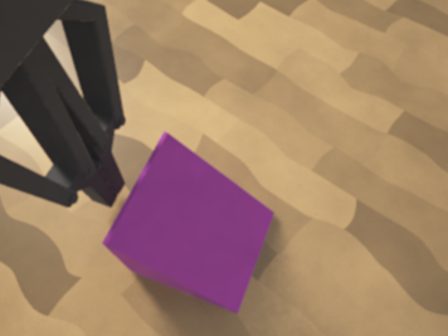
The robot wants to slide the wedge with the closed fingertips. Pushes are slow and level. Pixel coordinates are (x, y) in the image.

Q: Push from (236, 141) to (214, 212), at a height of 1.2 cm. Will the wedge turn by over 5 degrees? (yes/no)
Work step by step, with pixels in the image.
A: In the image, it goes mostly down.
The center of mass is at (186, 225).
The push's line passes right of the center of mass.
Pushing down, right of the center of mass, turns it clockwise.
Answer: yes
